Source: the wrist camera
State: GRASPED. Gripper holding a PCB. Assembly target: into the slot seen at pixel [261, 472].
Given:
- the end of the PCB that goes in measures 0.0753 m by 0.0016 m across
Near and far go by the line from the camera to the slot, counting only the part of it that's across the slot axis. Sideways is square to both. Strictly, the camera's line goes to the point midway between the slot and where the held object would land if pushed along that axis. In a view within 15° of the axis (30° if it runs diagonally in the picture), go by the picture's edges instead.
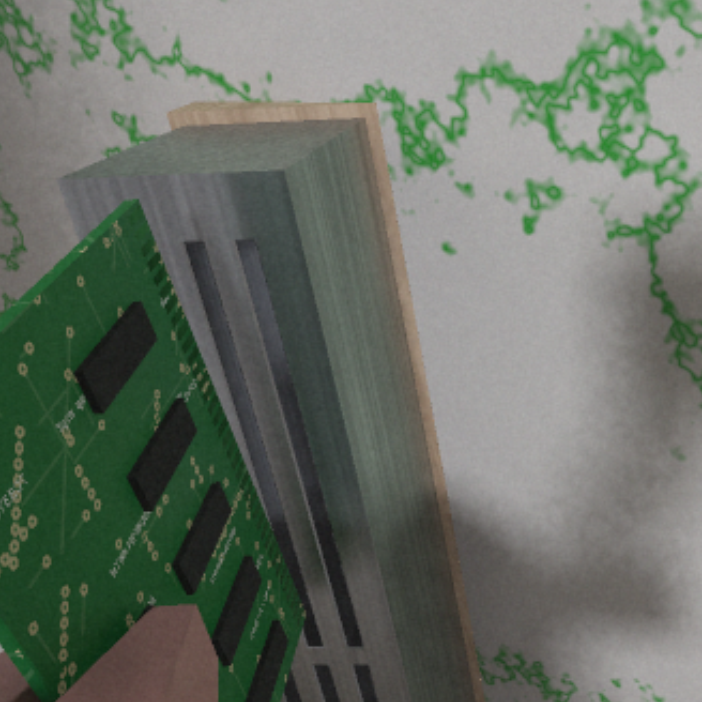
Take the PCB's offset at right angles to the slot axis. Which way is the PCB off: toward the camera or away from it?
Toward the camera, 8.4 mm.
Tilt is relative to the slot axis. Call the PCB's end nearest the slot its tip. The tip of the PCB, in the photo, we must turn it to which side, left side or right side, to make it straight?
right
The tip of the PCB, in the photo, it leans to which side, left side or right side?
left
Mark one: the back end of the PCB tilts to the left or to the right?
right
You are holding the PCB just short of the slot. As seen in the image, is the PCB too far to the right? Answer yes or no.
No
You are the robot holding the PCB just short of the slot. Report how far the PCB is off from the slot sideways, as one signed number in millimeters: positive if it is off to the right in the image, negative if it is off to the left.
-6.2 mm
